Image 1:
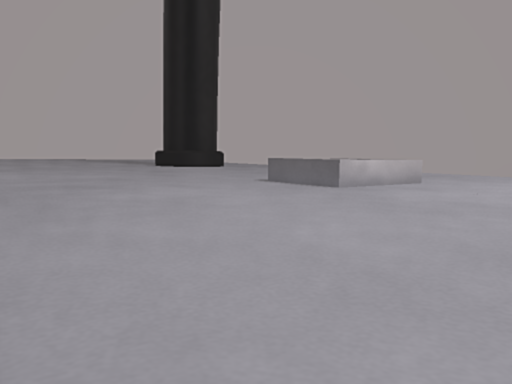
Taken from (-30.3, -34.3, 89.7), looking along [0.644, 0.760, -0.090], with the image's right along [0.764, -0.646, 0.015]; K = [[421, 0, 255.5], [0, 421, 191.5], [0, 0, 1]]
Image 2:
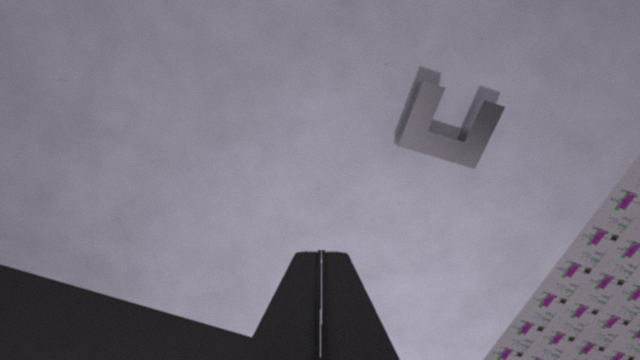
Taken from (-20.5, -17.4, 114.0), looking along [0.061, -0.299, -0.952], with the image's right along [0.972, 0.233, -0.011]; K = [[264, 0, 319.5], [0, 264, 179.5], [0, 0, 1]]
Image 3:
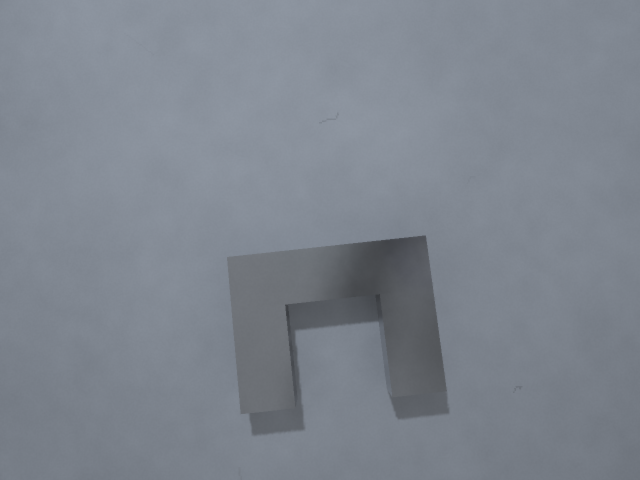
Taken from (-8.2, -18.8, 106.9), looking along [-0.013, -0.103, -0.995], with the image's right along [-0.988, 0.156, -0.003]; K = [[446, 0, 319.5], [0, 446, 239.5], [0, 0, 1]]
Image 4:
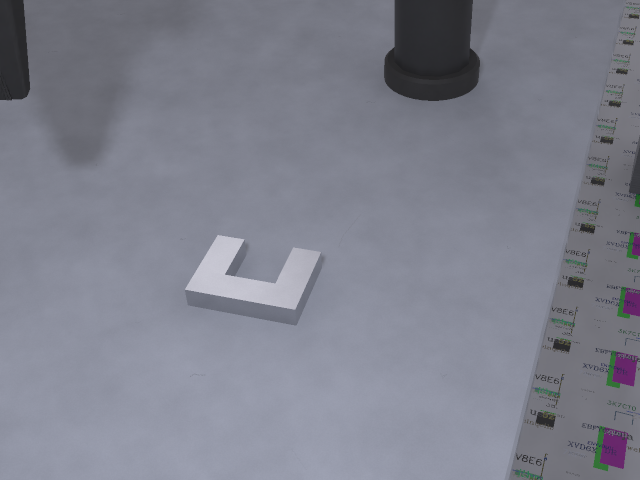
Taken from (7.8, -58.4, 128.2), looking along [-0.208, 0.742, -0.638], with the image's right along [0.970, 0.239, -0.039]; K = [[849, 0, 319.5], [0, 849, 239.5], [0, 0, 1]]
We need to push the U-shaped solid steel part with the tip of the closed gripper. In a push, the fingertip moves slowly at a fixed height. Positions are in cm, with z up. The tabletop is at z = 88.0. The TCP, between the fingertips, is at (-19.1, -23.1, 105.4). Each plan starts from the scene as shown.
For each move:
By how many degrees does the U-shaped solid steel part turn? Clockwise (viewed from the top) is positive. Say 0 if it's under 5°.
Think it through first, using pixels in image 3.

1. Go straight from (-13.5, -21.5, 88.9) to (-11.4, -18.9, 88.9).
Center of mass: (333, 310)
Path: (437, 201) to (398, 271)
Looking along the push, its line passes 1.5 cm left of the center of mass.
Pushing on the left turns it clockwise.
Answer: 18

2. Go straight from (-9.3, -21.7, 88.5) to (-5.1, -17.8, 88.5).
Center of mass: (333, 310)
Path: (336, 213) to (249, 324)
Looking along the push, its line passes 2.3 cm right of the center of mass.
Pushing on the right turns it counterclockwise.
Answer: -32

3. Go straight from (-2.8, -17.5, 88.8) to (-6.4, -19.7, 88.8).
Center of mass: (333, 310)
Path: (192, 340) to (274, 271)
Looking along the push, its line passes 2.7 cm left of the center of mass.
Pushing on the left turns it clockwise.
Answer: 22

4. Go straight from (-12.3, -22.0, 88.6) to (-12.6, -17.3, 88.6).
Center of mass: (333, 310)
Path: (406, 194) to (434, 305)
Looking along the push, its line passes 4.0 cm left of the center of mass.
Pushing on the left turns it clockwise.
Answer: 32
